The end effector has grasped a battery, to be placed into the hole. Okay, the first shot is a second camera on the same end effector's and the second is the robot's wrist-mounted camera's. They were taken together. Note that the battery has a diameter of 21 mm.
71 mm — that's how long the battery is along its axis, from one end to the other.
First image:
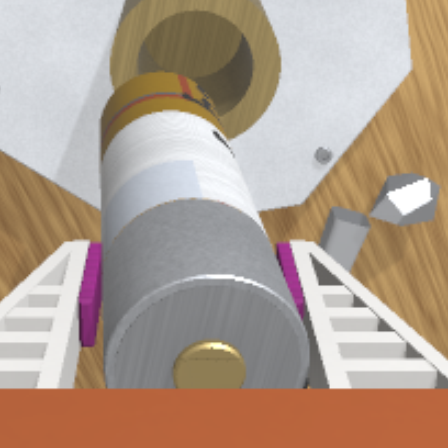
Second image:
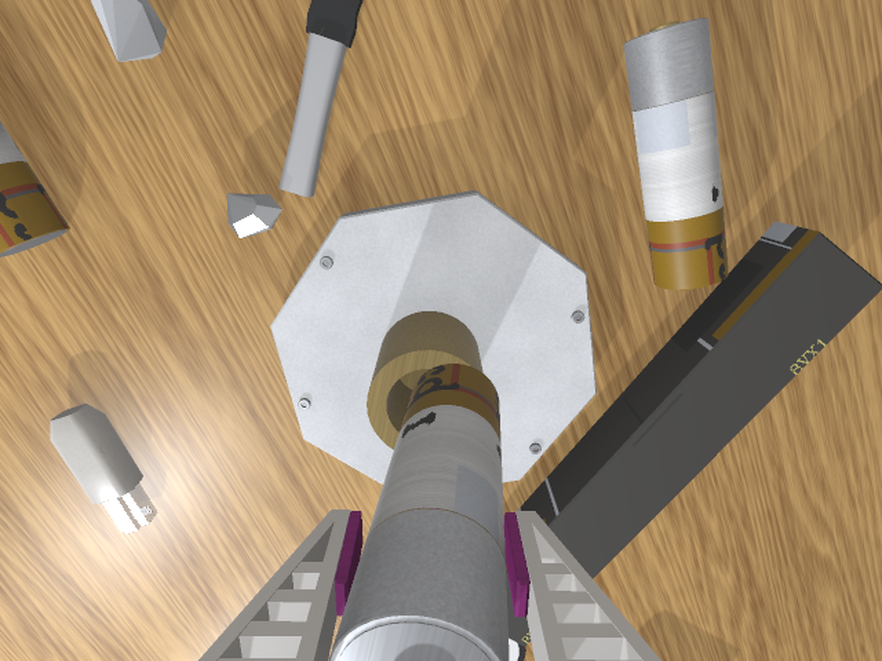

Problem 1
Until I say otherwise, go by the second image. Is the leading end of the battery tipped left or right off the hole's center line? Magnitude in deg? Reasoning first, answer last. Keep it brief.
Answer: Leading end at (454, 403)
50 mm back along its center line: (434, 558)
If it were straight, that would be at (465, 559)
The difference has a component of 30.7 px left
At about 6.75 px/mm, that's 30.7 / 6.75 = 4.5 mm
Its rear end leans asin(4.5 / 50) = 5° that way, so its leading end points right
Answer: right, 5 degrees
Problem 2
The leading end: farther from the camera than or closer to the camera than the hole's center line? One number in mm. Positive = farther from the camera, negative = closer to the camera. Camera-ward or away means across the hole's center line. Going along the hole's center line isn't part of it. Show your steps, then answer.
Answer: The second image: leading end at (454, 403), hole at (427, 406)
The first image: leading end at (159, 128), hole at (195, 67)
Let g be the gap along the axis, d the offset away from the second image's camera, and s the offset to the right in the second image
s ≈ 6.7 mm
In the second image it looks -0.9 mm out along the axis: 0.46 g + 0.89 d - 0.05 s = -0.9
In the first image it looks 10.2 mm out along the axis: 0.28 g - 0.96 d - 0.05 s = 10.2
Solving: g = 12.8 mm, d = -7.2 mm
Answer: -7.2
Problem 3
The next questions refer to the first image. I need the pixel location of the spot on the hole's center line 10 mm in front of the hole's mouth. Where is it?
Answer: (196, 83)
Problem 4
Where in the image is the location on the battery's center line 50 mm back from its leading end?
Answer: (188, 269)
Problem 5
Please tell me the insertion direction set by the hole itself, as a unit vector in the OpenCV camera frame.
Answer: [0.00, -0.36, 0.93]
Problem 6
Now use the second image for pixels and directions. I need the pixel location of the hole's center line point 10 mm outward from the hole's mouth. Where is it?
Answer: (427, 425)
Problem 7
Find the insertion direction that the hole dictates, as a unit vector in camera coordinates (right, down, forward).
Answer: [-0.01, -0.33, 0.94]
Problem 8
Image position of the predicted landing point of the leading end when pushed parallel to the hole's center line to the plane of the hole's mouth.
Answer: (453, 381)
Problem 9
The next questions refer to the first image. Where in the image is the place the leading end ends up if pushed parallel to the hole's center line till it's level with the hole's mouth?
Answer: (160, 105)
